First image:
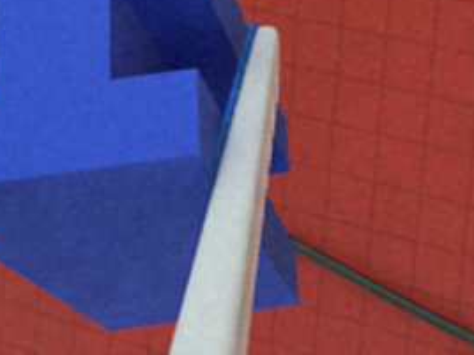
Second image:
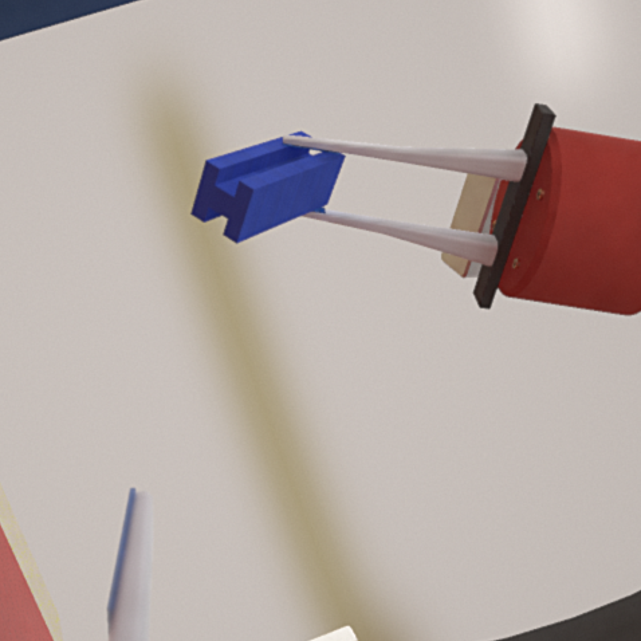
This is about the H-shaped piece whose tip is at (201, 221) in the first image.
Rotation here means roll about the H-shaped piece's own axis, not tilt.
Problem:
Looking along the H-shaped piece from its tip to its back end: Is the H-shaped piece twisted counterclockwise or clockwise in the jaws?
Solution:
clockwise

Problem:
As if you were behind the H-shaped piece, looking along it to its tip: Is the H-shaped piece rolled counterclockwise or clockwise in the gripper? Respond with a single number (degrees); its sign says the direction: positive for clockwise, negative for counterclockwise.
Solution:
-8.3

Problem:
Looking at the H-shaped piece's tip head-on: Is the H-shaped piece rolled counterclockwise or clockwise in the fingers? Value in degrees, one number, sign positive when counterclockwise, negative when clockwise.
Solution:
-8.3

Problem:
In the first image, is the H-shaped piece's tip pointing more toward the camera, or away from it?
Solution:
away
